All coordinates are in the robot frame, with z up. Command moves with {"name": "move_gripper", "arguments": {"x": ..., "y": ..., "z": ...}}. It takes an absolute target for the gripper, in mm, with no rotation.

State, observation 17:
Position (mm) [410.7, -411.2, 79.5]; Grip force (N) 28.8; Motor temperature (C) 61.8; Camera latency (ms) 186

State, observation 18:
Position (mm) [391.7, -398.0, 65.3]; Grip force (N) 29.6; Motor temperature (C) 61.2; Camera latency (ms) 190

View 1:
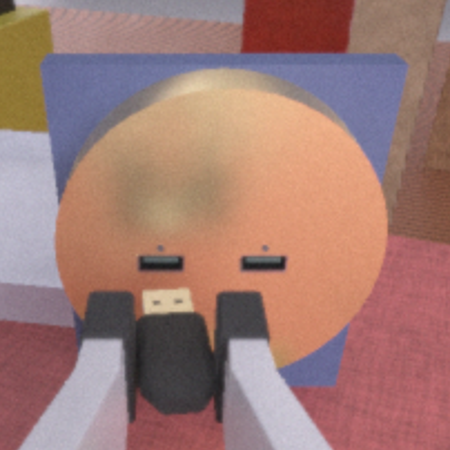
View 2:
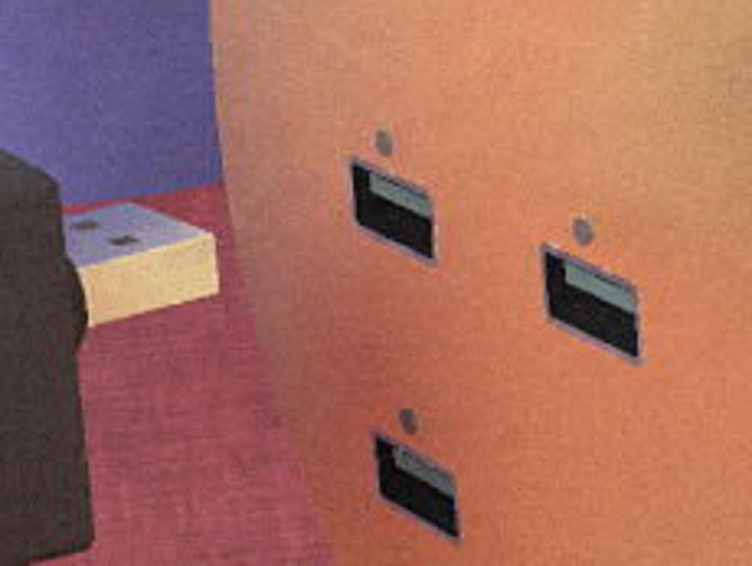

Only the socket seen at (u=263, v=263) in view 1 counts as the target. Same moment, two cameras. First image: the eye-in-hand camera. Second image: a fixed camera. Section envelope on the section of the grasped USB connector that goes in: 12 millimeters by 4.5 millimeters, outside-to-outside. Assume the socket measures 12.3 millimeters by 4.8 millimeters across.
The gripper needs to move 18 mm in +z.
{"name": "move_gripper", "arguments": {"x": 391.7, "y": -398.0, "z": 83.3}}

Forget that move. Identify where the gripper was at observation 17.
[410.7, -411.2, 79.5]
